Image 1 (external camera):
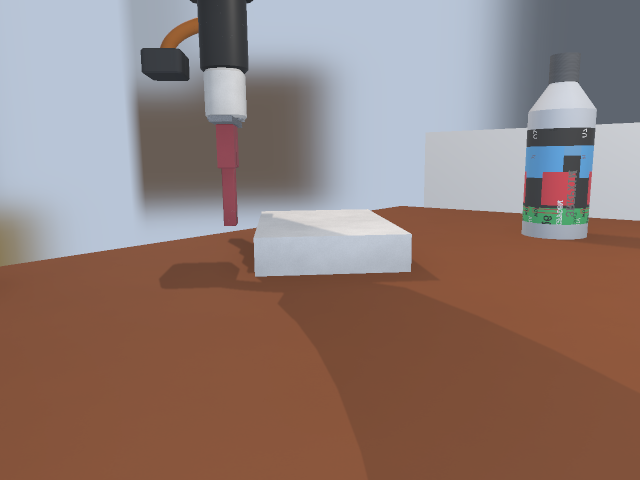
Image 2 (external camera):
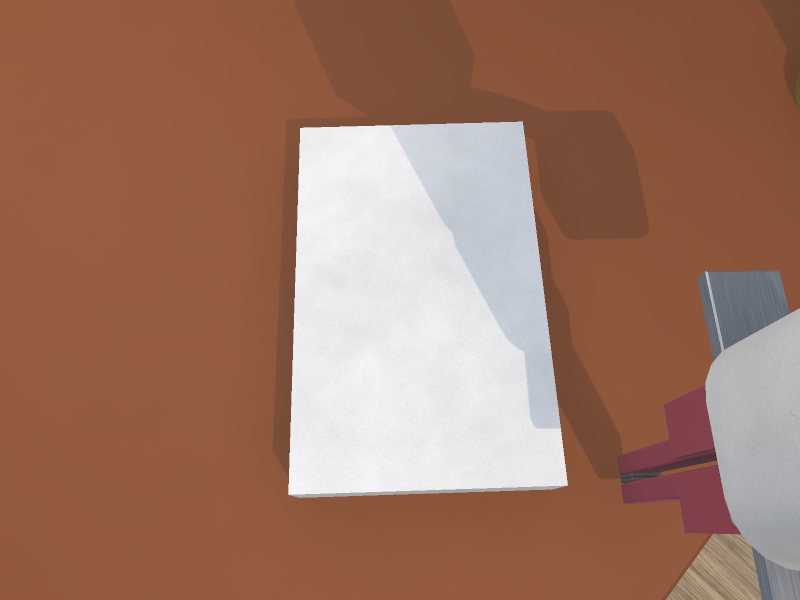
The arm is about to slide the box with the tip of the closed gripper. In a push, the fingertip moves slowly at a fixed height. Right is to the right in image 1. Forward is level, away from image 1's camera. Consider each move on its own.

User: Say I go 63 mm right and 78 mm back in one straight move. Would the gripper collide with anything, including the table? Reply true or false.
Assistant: true

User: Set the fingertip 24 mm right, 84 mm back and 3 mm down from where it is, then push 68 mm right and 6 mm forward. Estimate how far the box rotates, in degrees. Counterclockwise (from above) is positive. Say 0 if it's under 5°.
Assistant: 0

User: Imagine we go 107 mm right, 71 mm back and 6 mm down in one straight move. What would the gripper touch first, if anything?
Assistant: The box

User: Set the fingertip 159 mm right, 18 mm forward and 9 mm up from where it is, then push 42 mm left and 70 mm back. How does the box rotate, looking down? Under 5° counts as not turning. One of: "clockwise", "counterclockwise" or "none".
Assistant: counterclockwise

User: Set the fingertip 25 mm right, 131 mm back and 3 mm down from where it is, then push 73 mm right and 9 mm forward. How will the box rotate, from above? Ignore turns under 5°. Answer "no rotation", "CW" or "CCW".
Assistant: CCW

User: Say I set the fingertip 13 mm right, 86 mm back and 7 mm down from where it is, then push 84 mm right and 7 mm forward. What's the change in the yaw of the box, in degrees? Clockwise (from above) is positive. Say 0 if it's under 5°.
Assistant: 0

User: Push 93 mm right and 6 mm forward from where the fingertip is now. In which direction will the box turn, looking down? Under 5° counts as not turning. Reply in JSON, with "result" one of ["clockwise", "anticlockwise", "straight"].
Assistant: {"result": "clockwise"}

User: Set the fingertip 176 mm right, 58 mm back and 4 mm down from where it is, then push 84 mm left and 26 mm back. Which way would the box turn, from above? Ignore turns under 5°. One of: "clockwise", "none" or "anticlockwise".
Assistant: none

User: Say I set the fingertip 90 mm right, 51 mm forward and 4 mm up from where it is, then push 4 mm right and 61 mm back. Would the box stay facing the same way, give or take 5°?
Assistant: Yes

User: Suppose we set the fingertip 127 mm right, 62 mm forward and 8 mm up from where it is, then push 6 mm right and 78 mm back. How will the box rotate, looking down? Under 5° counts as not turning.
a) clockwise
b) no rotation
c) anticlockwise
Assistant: a

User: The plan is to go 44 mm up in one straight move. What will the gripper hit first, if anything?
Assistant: Nothing

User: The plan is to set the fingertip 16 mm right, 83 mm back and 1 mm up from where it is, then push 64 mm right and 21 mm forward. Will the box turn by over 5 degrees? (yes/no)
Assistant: yes

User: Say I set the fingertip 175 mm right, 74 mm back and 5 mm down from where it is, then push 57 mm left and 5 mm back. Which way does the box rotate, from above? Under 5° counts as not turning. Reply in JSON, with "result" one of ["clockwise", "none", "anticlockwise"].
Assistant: {"result": "none"}

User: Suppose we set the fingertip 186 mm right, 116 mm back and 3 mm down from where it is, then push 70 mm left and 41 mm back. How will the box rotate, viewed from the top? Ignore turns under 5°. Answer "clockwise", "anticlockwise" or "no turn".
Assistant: clockwise

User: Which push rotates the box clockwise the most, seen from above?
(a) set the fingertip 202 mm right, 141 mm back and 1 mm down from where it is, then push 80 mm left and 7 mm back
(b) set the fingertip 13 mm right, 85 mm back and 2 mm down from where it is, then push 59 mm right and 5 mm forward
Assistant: (a)

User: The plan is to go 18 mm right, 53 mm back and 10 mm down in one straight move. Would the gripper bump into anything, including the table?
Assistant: No.
